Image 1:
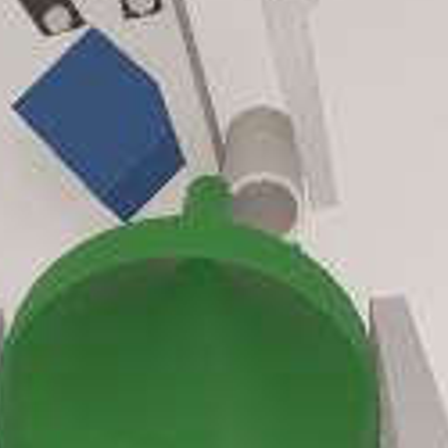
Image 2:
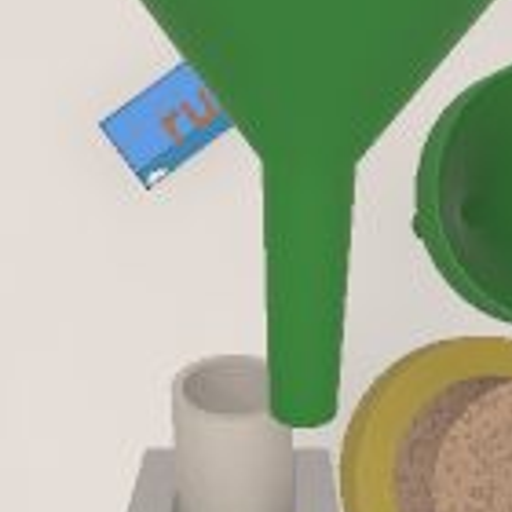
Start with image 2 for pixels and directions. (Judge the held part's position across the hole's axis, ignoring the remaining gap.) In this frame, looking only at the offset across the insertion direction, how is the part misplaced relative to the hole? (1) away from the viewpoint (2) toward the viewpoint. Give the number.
2

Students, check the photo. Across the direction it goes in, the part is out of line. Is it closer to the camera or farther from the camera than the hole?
Closer

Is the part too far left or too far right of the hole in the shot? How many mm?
Right, 9 mm
